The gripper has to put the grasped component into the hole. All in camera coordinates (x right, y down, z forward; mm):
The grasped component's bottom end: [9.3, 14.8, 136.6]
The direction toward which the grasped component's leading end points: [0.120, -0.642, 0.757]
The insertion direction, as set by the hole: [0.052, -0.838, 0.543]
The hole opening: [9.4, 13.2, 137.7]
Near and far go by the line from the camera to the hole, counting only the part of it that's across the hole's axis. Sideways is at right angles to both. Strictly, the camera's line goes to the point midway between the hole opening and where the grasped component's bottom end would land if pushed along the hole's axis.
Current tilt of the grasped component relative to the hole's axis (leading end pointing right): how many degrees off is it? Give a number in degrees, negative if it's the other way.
3
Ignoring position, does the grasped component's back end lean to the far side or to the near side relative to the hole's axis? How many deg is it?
17° to the near side
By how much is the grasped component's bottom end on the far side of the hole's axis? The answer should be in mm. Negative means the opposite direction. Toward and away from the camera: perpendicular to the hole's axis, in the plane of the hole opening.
-0.1
